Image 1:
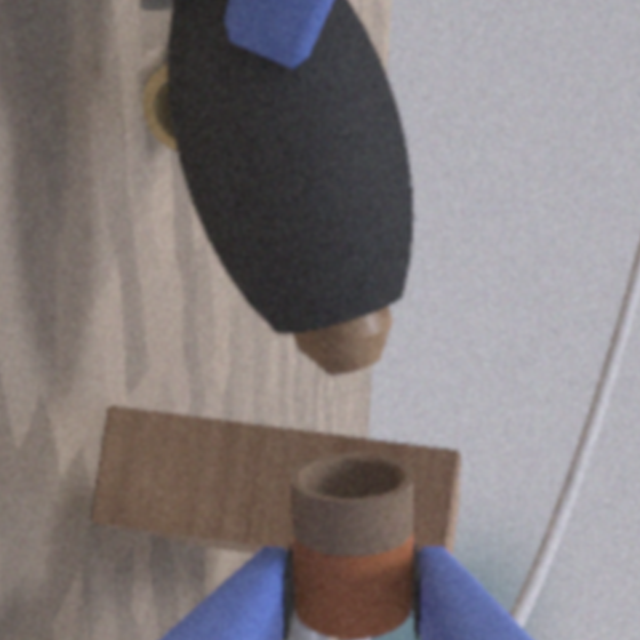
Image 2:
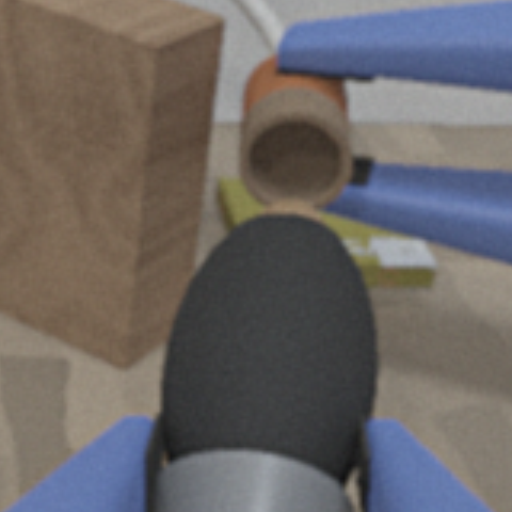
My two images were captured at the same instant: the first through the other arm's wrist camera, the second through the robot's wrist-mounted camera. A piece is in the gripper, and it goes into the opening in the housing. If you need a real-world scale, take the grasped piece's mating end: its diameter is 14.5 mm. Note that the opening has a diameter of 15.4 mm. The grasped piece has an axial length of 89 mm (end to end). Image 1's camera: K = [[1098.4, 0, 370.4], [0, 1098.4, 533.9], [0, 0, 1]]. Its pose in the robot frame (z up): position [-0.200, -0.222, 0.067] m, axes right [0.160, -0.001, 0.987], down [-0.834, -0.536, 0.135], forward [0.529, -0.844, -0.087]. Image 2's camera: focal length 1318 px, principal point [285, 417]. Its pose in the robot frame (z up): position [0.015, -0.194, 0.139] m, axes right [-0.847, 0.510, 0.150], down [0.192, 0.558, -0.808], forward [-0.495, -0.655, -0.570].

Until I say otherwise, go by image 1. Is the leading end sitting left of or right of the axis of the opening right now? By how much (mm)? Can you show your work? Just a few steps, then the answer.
Leading end at [353, 365], opening at [352, 476]
Gap along the axis ≈ 17.5 mm
Pushed straight in, it lands at [354, 475]
Its miss has a component of 2.6 px right
Scale that way ≈ 6.49 px/mm
Offset = 2.6 / 6.49 = 0.4 mm
So: Right, 0.4 mm

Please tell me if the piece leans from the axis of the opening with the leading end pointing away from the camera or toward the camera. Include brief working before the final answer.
If it were straight, the piece would be seen about 72° from end-on
It's seen about 79° from end-on
Its tail end leans 79 - 72 = 7° away from the camera, so its leading end points toward the camera
So: Toward
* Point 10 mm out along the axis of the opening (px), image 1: [351, 414]
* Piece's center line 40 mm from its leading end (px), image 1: [273, 82]
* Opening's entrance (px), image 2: [295, 164]
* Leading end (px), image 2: [292, 218]
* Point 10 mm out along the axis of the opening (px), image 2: [295, 195]
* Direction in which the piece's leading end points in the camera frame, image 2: [0.11, -0.82, 0.57]
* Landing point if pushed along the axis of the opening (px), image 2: [292, 162]

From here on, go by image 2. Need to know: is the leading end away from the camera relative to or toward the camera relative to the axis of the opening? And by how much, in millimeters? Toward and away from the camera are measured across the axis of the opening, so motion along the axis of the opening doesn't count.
Toward, 0.4 mm
